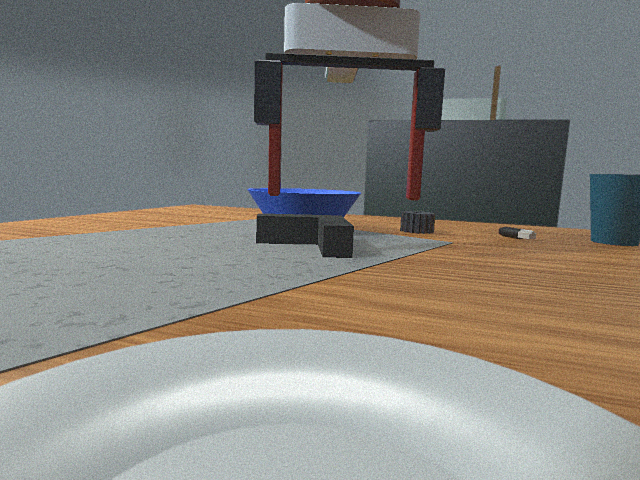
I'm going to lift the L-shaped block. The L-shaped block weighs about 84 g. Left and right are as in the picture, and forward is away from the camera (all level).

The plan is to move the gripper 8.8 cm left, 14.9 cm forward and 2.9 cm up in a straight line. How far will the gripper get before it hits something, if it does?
All the way
